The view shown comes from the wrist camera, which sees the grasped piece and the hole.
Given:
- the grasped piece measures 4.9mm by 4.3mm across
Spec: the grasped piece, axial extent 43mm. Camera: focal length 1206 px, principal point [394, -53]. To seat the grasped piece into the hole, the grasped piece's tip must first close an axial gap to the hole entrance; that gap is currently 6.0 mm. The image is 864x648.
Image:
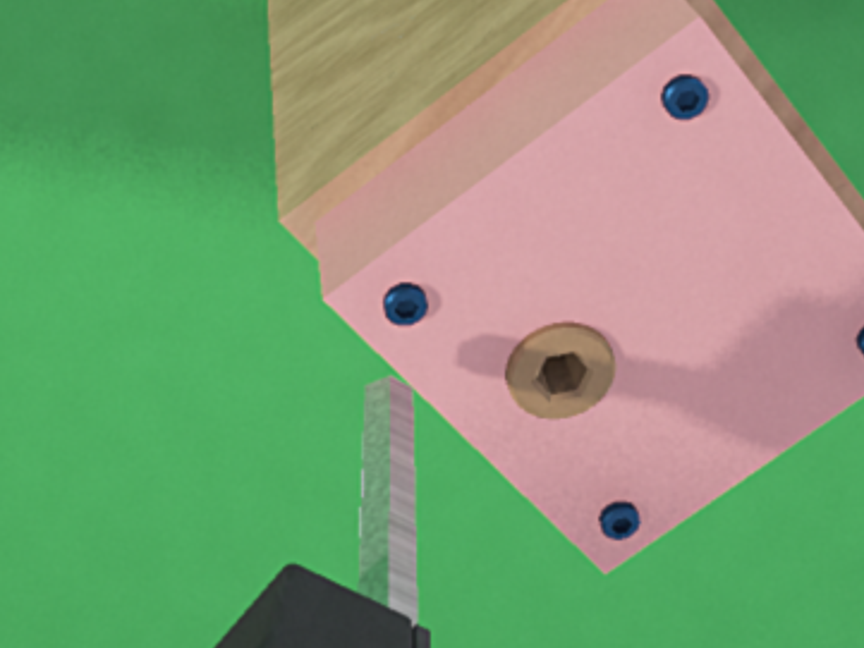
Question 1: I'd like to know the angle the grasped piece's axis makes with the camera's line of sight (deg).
43
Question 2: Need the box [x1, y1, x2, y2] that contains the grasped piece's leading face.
[364, 374, 412, 414]
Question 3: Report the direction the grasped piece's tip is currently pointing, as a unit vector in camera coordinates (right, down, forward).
[0.00, -0.38, 0.92]
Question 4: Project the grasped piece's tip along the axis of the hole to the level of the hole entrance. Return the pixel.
[381, 351]
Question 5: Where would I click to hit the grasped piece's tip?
[388, 394]
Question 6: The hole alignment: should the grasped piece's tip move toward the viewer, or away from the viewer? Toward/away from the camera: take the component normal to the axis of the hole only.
away
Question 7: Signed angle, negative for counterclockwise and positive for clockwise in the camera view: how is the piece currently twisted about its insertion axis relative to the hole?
-18°
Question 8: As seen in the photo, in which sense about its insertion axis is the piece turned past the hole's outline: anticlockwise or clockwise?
anticlockwise
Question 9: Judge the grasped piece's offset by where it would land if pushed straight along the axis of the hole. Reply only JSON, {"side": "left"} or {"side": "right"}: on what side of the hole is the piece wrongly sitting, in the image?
{"side": "left"}
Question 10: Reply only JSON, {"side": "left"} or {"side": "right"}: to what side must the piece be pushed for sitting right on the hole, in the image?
{"side": "right"}
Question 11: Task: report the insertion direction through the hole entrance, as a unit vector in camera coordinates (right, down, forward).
[-0.12, -0.33, 0.94]
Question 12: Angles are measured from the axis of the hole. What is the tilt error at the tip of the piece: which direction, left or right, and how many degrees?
Right, 7°
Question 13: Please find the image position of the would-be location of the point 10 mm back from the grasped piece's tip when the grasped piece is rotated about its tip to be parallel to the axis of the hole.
[402, 477]
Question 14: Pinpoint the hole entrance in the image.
[563, 376]
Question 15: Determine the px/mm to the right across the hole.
10.2
